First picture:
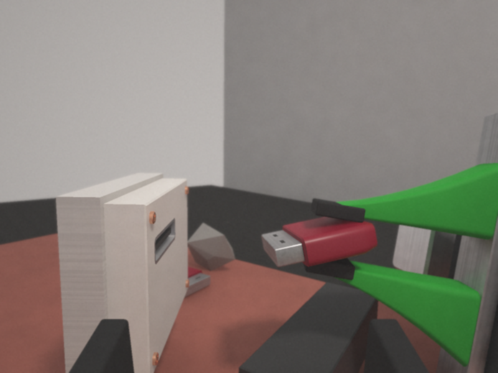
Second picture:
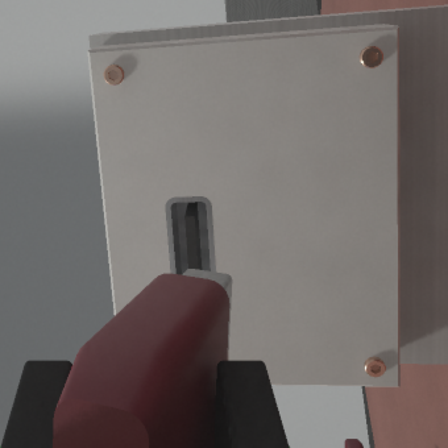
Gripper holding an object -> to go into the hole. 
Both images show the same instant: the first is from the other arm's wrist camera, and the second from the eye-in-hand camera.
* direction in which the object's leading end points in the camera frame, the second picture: [0.34, -0.08, 0.94]
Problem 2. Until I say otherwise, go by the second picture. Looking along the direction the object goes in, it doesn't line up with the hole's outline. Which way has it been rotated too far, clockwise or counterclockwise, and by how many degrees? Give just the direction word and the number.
clockwise 5
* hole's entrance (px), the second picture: [193, 274]
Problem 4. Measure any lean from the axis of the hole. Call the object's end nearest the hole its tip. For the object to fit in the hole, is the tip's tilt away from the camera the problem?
Yes
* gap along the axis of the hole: 42 mm
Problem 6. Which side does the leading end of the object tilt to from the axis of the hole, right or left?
right
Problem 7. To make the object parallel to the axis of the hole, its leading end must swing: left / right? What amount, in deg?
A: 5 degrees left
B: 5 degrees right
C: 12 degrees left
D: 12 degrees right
C
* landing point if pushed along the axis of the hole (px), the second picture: [214, 262]
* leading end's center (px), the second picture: [204, 376]
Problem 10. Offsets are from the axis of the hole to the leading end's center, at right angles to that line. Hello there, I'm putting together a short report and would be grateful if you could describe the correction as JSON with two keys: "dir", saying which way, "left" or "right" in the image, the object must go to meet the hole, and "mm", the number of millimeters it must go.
{"dir": "left", "mm": 4}
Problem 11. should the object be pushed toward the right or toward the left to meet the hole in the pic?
toward the left
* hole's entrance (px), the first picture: [166, 238]
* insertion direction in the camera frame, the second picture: [0.15, -0.21, 0.97]
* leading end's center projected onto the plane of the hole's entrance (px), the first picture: [167, 248]
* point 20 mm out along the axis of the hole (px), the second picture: [185, 320]
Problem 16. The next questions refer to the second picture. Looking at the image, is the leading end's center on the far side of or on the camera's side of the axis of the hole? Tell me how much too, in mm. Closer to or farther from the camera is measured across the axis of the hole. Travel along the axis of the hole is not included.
4 mm to the camera's side
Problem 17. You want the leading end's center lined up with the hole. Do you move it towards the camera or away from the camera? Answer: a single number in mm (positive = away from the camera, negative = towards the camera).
4
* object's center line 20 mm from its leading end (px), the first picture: [314, 239]
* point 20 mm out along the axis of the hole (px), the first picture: [215, 239]
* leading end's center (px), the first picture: [268, 249]
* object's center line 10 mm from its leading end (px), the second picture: [185, 409]
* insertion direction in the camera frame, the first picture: [-1.00, -0.01, -0.01]
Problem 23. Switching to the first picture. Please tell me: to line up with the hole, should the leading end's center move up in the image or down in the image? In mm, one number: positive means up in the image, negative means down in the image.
4
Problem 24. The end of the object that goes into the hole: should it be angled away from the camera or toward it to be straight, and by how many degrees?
Away from the camera, 4°
